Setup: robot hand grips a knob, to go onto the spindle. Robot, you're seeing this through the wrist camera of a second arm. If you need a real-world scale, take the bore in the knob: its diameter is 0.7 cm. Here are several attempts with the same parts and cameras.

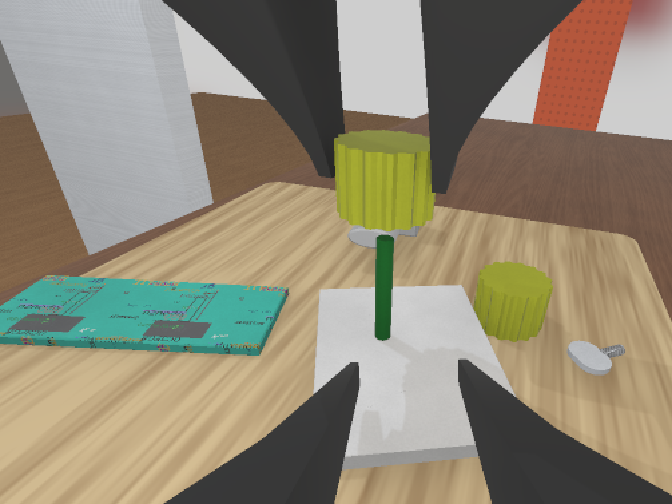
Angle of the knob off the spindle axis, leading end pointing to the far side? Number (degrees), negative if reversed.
0

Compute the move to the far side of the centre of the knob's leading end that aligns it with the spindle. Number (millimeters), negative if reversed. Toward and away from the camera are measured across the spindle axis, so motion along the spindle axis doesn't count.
0.0
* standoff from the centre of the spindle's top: 9.9 mm

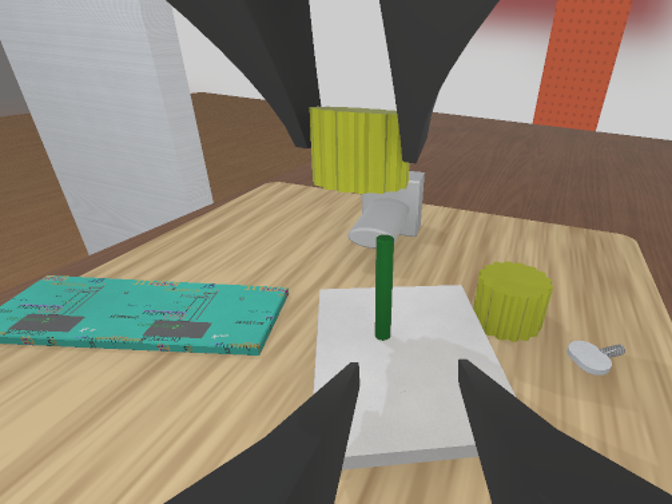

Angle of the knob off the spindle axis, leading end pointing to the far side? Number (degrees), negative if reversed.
-6

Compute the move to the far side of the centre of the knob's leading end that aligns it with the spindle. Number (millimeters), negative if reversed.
-8.8
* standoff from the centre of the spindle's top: 17.0 mm
